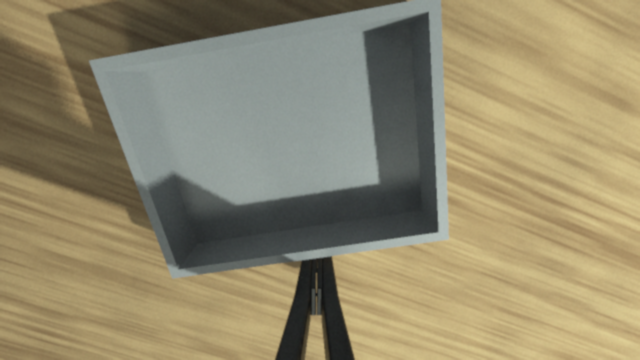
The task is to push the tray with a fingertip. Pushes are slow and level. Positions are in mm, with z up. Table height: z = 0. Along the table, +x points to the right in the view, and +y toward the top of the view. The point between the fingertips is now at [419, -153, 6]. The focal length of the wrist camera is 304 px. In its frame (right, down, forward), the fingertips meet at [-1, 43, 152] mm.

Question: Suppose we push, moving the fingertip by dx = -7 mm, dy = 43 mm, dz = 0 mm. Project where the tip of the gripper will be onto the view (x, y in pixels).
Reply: [300, 186]

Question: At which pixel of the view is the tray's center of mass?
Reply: [290, 148]

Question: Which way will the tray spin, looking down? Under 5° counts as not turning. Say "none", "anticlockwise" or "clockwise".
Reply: none
